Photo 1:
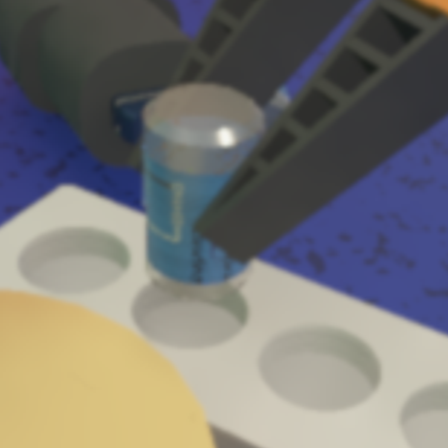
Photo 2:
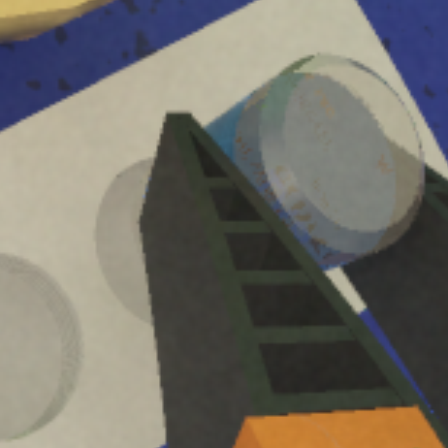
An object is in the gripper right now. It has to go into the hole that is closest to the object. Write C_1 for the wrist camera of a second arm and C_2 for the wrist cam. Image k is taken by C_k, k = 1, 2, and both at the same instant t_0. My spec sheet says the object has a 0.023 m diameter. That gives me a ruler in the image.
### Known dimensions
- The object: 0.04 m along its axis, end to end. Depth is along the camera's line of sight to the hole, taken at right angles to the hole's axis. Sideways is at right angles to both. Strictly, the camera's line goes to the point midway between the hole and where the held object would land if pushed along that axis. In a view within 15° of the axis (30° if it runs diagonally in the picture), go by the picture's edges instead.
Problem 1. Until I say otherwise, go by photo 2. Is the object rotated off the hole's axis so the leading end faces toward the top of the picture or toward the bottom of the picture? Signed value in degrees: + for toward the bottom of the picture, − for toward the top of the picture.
0.0
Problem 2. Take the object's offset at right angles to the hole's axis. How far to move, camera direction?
1.9 mm away from the camera.
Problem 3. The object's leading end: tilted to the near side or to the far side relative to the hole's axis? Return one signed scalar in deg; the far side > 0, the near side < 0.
0.0
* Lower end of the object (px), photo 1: [198, 273]
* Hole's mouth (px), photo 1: [190, 308]
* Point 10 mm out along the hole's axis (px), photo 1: [191, 274]
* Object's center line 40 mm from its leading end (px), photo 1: [204, 108]
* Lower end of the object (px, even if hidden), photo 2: [199, 230]
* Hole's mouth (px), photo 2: [176, 242]
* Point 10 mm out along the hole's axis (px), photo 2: [205, 227]
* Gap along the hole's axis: 11.4 mm
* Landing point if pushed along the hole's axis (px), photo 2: [166, 247]
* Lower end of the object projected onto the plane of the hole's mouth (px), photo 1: [197, 312]
